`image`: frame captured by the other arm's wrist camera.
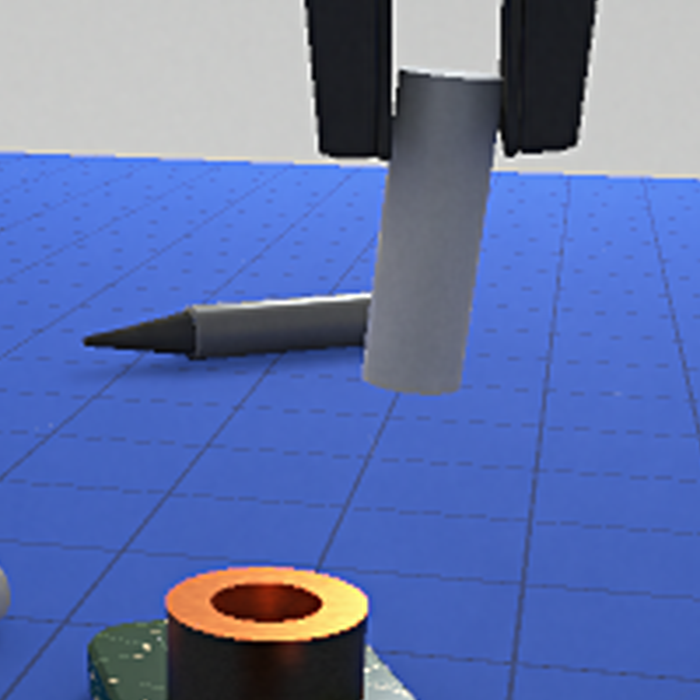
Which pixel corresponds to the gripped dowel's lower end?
[411, 381]

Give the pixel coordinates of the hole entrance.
[266, 601]

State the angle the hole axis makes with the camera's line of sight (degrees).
69 deg

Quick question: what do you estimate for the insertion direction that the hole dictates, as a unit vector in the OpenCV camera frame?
[-0.02, 0.91, 0.41]

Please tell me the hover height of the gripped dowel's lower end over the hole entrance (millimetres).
29.3 mm

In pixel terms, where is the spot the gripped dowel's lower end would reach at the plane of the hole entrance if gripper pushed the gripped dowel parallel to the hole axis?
[396, 612]

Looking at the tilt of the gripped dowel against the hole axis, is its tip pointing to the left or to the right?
Left

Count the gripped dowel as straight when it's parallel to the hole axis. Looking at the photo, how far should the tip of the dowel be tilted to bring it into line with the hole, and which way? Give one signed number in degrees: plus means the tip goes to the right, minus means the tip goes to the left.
4°

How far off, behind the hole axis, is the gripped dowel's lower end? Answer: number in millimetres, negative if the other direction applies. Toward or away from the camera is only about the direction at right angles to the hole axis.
-1.9
